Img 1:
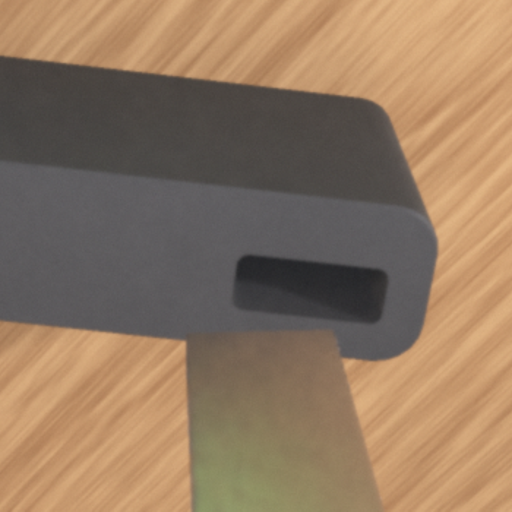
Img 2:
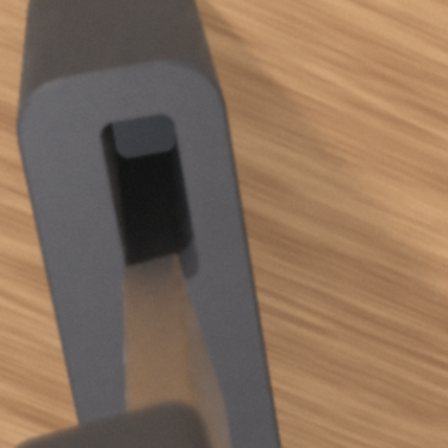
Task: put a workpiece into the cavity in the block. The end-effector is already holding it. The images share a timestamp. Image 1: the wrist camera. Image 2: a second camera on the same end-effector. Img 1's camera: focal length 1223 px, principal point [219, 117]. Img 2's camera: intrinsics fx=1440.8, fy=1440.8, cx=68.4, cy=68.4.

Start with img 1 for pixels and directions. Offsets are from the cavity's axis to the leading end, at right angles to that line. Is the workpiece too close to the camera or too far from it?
Too close
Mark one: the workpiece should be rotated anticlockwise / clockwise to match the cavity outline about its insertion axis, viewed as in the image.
clockwise
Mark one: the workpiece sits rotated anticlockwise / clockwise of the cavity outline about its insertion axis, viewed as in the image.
anticlockwise
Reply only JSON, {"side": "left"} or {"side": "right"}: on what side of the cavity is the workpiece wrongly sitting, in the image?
{"side": "left"}
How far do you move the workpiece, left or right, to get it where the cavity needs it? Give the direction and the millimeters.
6 mm right
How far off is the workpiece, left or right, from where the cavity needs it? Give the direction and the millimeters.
6 mm left
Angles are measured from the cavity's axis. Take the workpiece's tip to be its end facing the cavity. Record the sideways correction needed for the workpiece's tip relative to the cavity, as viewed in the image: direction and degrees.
Right, 3°
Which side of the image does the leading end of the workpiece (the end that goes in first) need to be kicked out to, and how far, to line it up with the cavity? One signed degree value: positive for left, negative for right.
-3°
